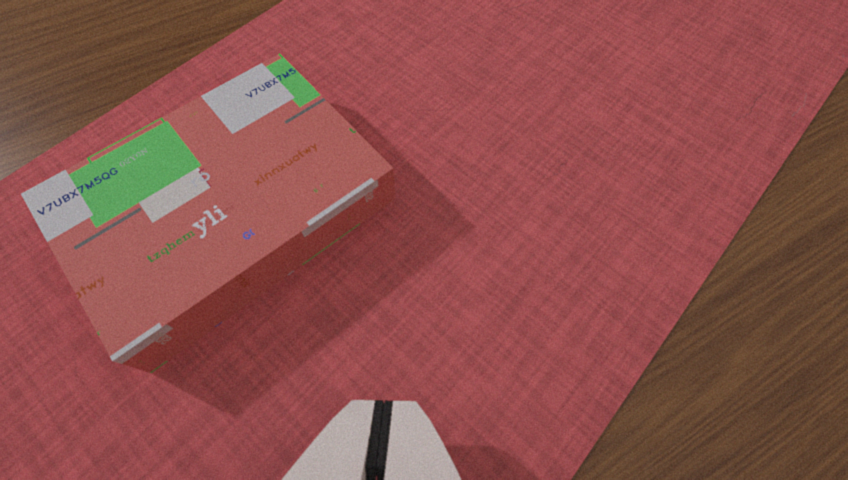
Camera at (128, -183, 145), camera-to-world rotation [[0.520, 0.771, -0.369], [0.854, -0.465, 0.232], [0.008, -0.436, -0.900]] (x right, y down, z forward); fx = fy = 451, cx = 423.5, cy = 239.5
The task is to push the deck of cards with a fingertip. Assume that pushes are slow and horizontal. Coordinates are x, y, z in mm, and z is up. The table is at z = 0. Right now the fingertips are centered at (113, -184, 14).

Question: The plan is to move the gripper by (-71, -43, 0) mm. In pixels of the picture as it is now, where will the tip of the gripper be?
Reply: (149, 276)

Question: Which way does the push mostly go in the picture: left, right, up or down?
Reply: left

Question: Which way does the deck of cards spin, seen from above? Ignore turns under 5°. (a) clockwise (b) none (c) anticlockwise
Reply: a

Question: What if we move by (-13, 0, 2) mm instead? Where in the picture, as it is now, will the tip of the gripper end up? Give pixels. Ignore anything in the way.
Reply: (361, 365)

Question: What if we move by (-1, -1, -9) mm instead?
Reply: (381, 408)

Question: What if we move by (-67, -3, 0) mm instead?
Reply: (275, 224)

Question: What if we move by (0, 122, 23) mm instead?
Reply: (748, 165)
